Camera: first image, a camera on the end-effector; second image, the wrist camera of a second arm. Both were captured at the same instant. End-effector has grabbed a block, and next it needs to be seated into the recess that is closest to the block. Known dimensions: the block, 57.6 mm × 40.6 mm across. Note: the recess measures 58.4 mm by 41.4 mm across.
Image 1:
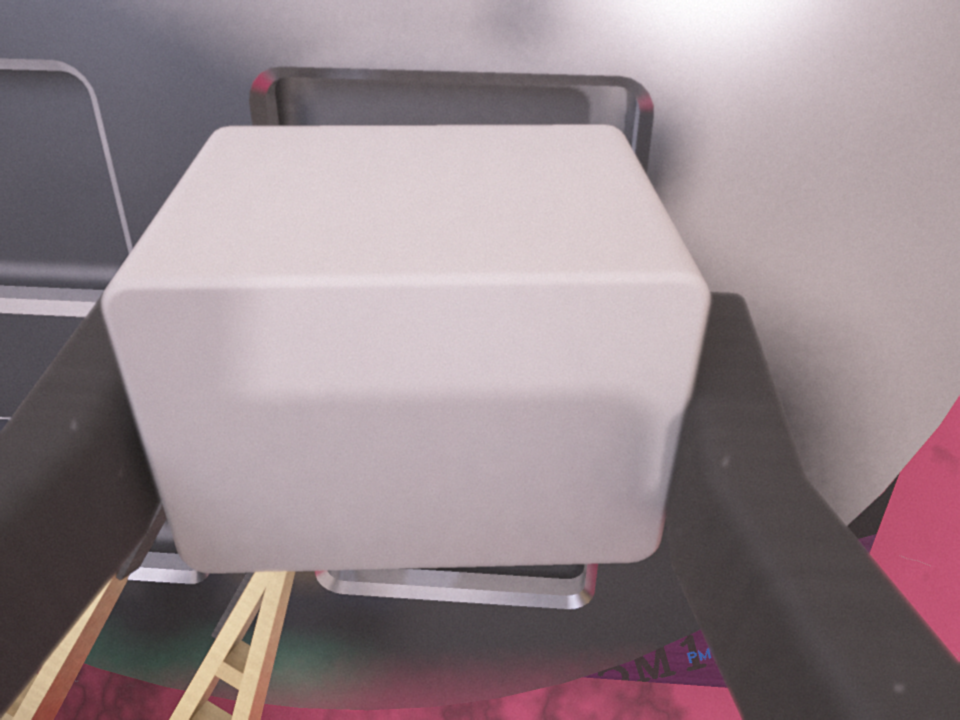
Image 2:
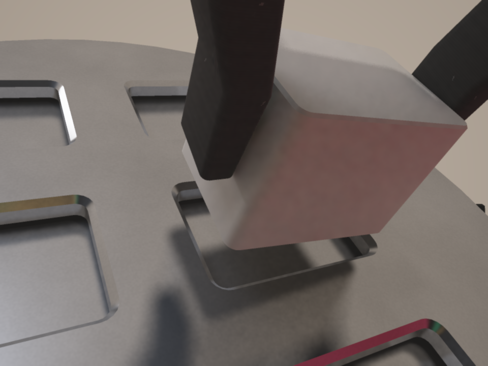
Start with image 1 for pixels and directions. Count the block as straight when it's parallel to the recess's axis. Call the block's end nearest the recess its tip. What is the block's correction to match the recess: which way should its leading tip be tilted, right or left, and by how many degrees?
Right, 7 degrees
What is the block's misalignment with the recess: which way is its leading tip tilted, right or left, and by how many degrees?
Left, 7 degrees
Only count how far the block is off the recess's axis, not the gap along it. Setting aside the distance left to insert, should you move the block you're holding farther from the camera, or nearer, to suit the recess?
Nearer
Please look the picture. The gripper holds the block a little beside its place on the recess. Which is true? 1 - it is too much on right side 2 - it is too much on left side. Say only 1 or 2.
2
